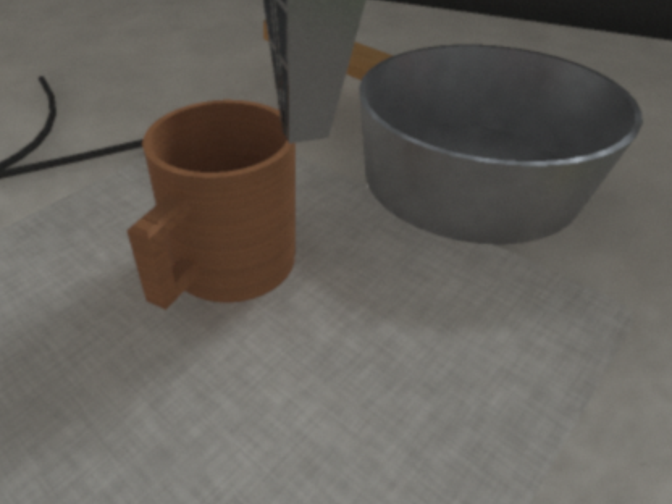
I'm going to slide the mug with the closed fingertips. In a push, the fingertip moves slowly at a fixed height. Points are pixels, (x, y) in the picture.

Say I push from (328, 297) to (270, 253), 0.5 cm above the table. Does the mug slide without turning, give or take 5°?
No
